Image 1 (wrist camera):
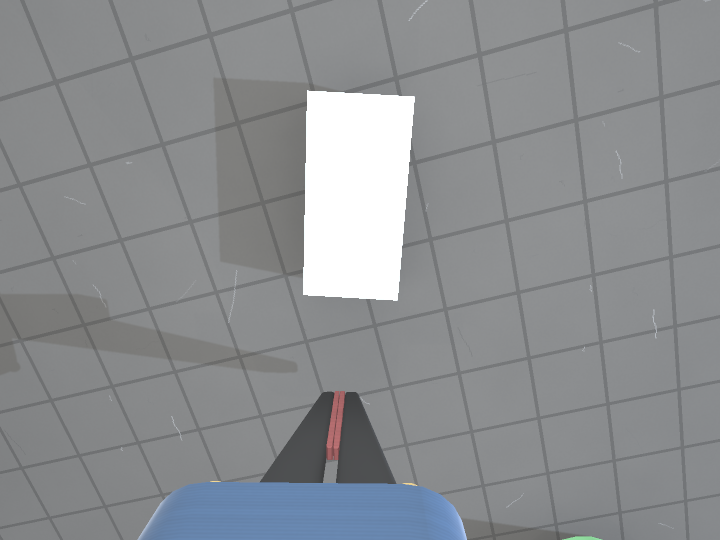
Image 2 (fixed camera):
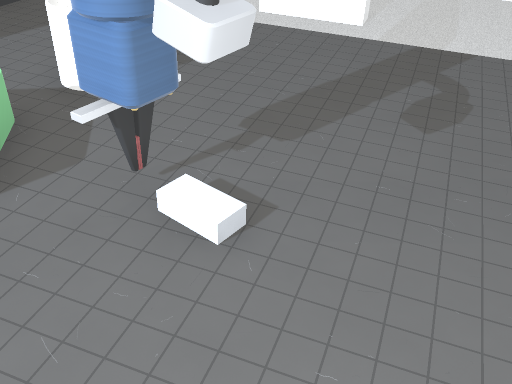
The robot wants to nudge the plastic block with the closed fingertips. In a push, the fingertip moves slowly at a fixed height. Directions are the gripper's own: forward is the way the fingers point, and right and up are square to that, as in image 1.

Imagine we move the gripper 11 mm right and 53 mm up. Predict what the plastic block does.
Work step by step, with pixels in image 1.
The push goes from [340, 396] to [371, 252].
In image 1, it goes mostly up.
The center of mass is at [356, 200].
The push's line passes right of the center of mass.
Pushing up, right of the center of mass, turns it counterclockwise.
Answer: It slides, and turns counterclockwise by about 5° (seen from above).

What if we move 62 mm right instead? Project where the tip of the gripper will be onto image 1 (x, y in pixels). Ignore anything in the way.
[514, 397]

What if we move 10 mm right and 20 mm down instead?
[367, 444]
